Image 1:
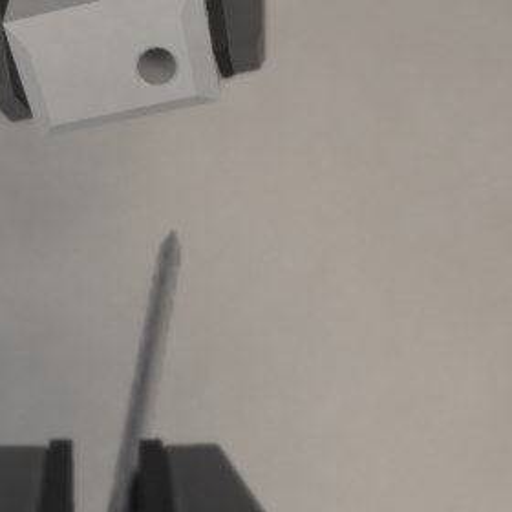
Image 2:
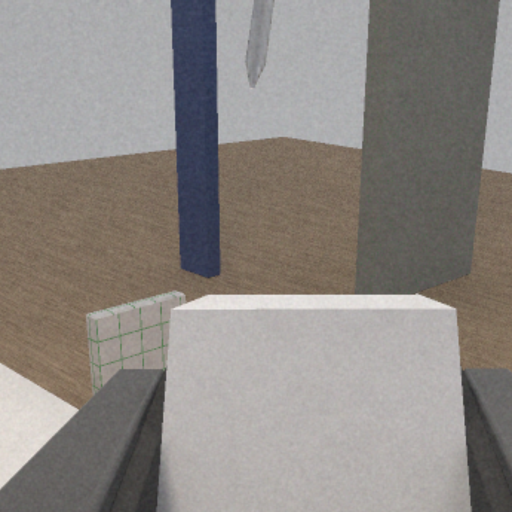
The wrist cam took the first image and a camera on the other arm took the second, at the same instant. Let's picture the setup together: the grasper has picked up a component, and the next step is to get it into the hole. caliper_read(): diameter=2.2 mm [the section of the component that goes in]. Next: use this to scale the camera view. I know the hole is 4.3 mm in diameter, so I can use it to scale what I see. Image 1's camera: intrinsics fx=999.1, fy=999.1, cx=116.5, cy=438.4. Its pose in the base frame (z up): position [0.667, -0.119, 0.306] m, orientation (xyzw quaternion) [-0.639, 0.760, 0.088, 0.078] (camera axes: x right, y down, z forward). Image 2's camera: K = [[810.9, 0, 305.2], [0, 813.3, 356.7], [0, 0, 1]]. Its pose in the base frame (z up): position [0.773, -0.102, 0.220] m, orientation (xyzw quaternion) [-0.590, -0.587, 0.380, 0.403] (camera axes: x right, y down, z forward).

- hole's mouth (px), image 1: (156, 68)
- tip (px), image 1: (173, 230)
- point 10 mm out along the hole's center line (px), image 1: (155, 112)
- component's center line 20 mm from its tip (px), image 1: (148, 371)
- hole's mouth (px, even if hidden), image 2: (257, 321)
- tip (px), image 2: (251, 88)
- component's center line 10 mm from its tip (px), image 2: (262, 11)
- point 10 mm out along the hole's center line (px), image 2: (260, 221)
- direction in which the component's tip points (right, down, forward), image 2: [-0.09, 0.94, -0.34]
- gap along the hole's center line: 28 mm
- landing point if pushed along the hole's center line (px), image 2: (243, 334)
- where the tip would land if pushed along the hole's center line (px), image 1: (175, 89)

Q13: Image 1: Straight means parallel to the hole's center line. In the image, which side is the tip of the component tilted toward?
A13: Right

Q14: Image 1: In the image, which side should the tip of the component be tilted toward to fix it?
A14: Left

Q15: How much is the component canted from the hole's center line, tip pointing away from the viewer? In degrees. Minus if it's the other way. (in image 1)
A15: 1

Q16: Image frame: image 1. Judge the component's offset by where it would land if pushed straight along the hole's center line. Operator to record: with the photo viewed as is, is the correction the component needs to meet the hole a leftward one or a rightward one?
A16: Leftward

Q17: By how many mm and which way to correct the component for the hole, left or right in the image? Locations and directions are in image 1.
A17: 2 mm left

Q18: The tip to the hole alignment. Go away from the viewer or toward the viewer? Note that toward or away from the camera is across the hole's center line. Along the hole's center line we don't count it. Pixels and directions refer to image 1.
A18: toward

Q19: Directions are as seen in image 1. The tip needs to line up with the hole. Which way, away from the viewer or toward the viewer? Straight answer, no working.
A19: toward
